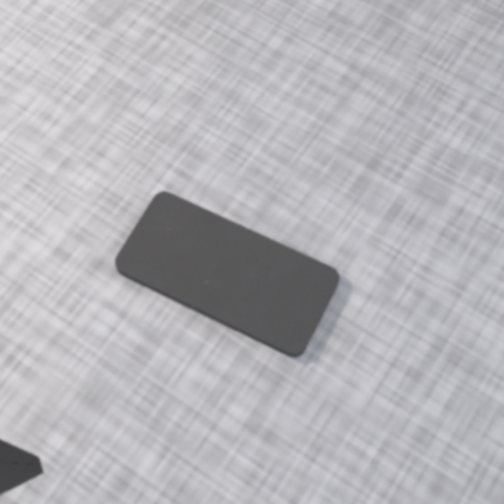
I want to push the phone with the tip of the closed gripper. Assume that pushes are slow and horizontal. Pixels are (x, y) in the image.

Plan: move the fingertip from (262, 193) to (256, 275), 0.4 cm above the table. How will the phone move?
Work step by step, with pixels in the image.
In the image, it goes mostly down.
The center of mass is at (226, 271).
The push's line passes right of the center of mass.
Pushing down, right of the center of mass, turns it clockwise.
Answer: It slides, and turns clockwise by about 25° (seen from above).
